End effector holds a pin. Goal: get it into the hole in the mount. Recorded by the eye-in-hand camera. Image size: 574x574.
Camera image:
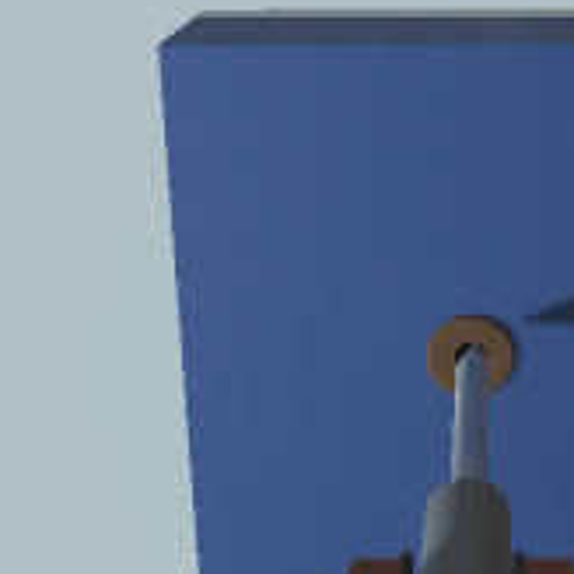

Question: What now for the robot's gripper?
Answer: Swing the pin's rear end 4° right and 7° toward the camera, pivoting on its tip. Move the pin 0.7 mm left and 3.8 mm away from the camera. Then slide it straight in.
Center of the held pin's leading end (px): (474, 345)
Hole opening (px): (471, 358)
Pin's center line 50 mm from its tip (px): (466, 558)
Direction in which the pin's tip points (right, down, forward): [0.05, -0.50, 0.87]
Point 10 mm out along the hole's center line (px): (474, 384)
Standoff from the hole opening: 4.5 mm
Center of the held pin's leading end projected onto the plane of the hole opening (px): (472, 334)
